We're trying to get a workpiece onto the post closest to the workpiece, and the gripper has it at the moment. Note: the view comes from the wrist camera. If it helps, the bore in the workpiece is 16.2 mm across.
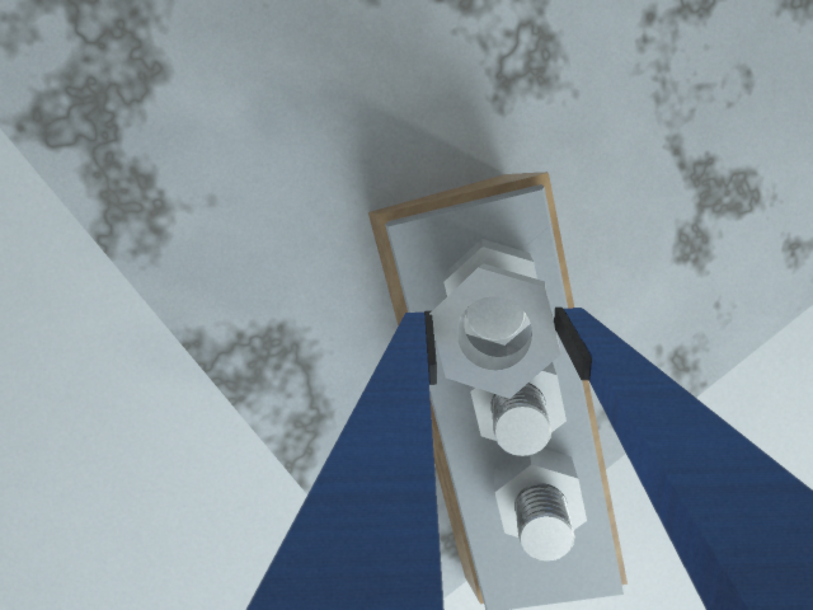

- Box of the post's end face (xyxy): [467, 285, 524, 339]
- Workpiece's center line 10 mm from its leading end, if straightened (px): [499, 337]
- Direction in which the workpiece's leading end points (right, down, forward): [0.21, -0.13, 0.97]
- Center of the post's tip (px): [495, 312]
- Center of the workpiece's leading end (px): [498, 323]
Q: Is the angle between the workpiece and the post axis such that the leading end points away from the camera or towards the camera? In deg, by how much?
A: 9° away
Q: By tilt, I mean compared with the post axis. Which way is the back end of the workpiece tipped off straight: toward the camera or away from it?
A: The back end is tipped toward the camera.
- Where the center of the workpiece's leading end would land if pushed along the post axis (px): [496, 308]
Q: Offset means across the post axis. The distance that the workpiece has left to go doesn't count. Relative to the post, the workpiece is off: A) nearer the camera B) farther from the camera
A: A
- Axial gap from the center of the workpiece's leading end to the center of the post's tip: 12.9 mm
